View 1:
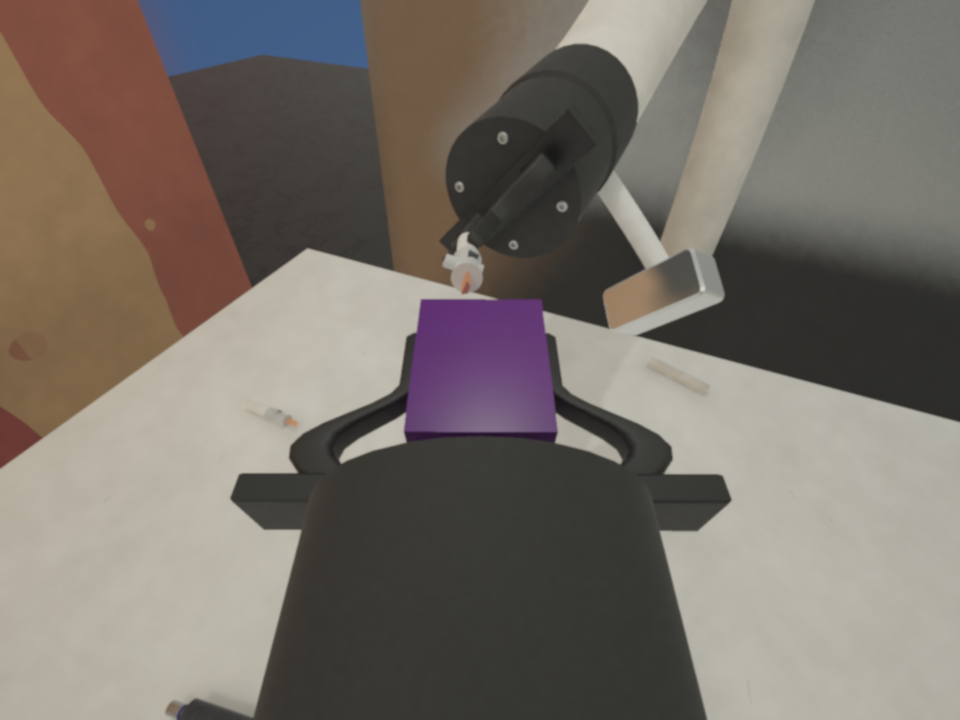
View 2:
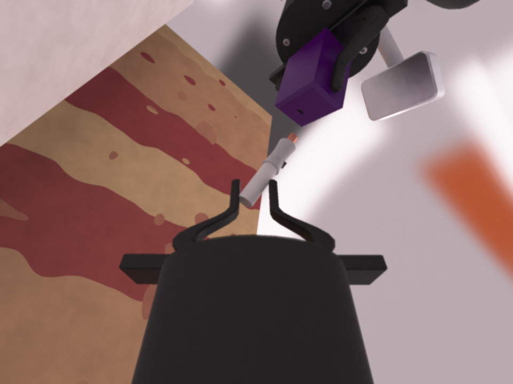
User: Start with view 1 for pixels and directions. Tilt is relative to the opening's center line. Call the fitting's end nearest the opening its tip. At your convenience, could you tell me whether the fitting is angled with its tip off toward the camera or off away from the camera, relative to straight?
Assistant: Toward

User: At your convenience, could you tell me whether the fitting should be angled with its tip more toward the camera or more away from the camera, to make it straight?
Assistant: Away
